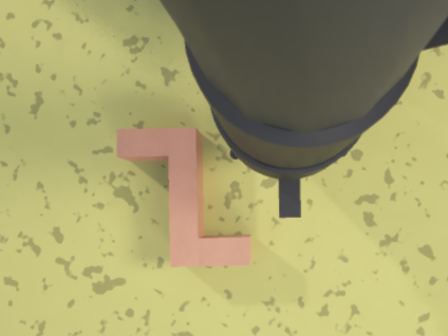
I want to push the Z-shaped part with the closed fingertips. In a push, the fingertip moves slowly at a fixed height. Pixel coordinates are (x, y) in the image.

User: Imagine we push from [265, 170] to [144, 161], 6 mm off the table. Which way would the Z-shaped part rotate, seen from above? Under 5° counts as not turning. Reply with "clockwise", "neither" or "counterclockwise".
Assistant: counterclockwise
